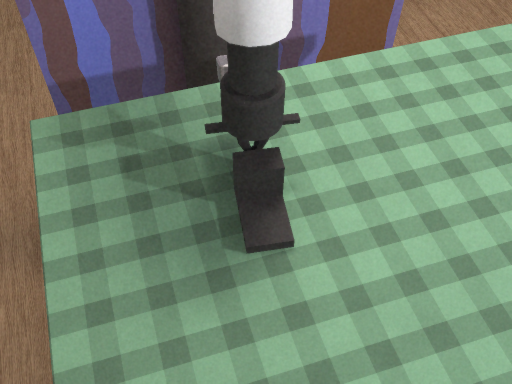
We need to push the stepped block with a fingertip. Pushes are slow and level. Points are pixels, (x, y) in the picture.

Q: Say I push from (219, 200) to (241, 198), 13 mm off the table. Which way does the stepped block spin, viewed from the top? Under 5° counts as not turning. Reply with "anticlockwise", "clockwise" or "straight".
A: straight
